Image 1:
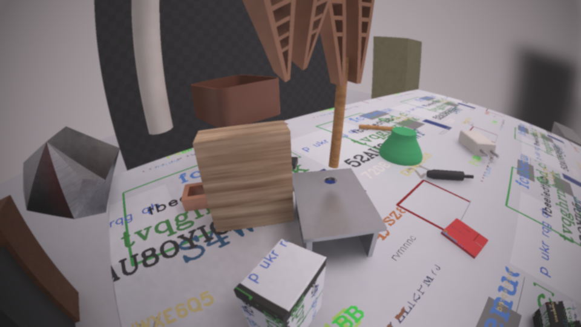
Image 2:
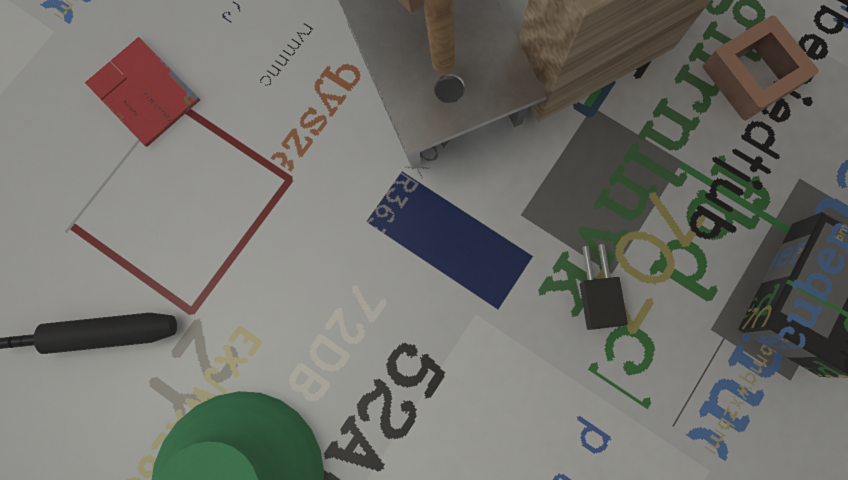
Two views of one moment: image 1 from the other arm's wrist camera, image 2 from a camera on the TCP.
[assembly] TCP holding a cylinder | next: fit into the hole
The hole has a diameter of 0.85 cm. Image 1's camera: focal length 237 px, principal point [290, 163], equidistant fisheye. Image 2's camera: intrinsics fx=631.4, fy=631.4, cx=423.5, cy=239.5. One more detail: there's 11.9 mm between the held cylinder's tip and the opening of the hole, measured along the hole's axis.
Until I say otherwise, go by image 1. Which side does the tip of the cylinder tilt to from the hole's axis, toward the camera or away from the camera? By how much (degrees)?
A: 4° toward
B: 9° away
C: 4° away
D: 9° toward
D
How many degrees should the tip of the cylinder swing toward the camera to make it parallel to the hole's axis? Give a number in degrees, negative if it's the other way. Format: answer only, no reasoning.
-9
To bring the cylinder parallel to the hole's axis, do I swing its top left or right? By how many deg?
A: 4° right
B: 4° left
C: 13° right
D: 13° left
B
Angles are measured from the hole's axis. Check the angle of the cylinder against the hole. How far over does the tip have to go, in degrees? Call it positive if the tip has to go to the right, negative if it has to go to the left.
+4°
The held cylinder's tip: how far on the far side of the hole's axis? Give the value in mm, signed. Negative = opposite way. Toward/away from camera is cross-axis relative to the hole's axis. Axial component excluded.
-2.5
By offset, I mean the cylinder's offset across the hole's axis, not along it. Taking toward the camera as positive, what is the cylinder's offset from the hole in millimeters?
2.5 mm
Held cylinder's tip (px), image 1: [333, 166]
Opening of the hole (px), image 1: [330, 180]
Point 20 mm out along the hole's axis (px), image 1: [331, 153]
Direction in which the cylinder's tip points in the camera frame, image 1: [-0.06, 0.94, 0.34]
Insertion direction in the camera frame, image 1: [0.04, 0.88, 0.47]
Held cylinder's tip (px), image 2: [443, 62]
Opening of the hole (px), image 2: [449, 88]
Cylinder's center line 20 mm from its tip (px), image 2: [441, 37]
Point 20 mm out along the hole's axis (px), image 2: [451, 55]
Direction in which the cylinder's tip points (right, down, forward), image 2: [0.06, 0.03, 1.00]
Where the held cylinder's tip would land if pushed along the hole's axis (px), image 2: [443, 81]
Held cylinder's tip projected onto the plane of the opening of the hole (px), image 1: [332, 182]
